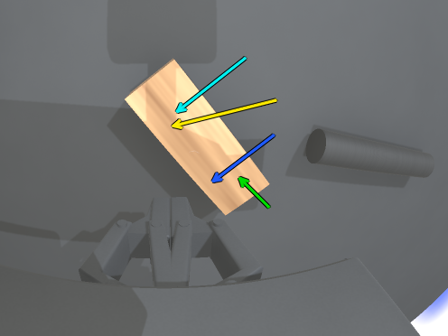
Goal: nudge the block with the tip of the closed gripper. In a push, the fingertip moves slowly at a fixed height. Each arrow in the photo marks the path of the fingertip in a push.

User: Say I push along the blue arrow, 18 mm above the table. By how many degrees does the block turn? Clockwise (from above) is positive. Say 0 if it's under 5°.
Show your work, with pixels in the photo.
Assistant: The push goes from [273, 135] to [213, 180].
In the photo, it goes mostly left.
The center of mass is at [200, 139].
The push's line passes below the center of mass.
Pushing left, below the center of mass, turns it clockwise.
Answer: 42
